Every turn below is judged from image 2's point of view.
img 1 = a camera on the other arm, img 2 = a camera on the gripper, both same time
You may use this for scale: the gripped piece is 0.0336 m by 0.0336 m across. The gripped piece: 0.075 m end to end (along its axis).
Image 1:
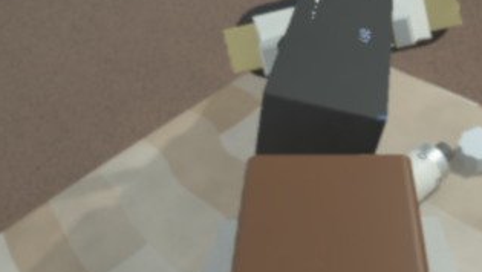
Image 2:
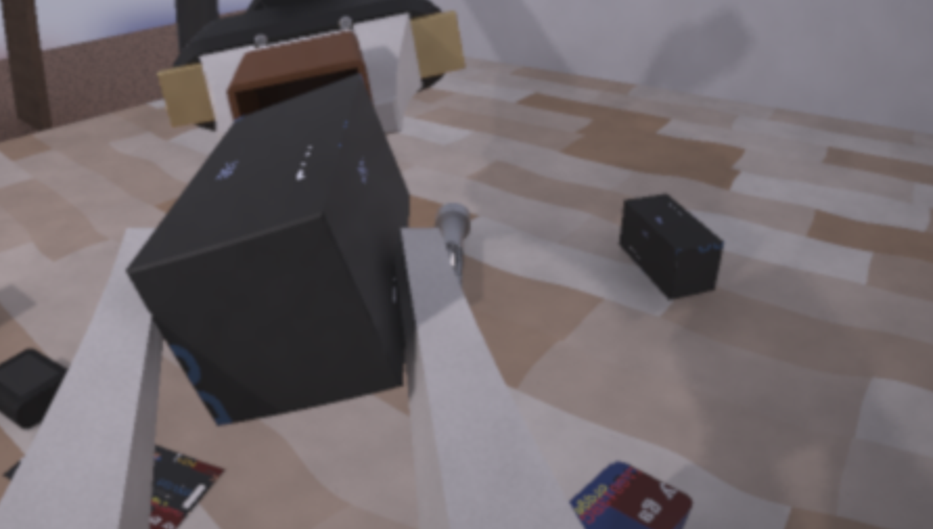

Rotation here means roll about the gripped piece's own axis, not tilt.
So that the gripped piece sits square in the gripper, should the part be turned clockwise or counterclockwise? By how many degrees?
24° clockwise

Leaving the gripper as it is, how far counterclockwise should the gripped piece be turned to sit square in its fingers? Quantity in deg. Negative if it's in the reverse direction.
-24

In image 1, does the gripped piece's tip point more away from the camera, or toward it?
Toward
